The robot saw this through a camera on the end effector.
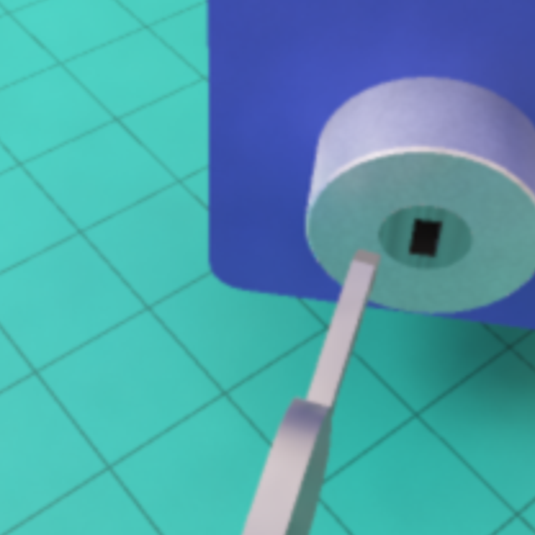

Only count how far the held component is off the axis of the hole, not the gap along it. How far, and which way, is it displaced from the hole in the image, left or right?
6.8 mm left
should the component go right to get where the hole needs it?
yes
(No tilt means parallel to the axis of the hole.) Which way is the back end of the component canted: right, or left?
It's canted left.
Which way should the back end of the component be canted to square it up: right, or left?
It should be canted right.
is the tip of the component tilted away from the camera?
no
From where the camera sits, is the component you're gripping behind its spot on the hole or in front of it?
In front
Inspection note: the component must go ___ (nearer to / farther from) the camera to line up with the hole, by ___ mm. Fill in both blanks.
Farther from, 3.0 mm
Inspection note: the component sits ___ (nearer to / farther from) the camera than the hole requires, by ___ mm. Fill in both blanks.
Nearer to, 3.0 mm
